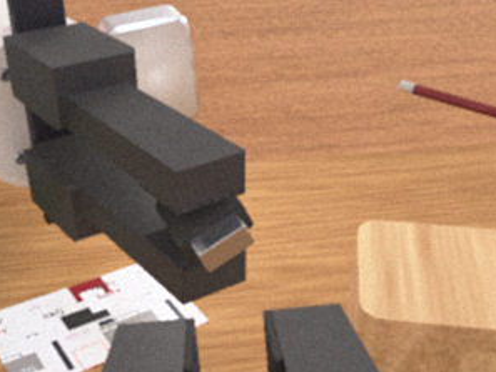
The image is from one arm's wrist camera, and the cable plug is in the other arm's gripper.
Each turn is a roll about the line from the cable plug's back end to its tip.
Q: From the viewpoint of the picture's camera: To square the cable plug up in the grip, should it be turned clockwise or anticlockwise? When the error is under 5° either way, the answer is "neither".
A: clockwise
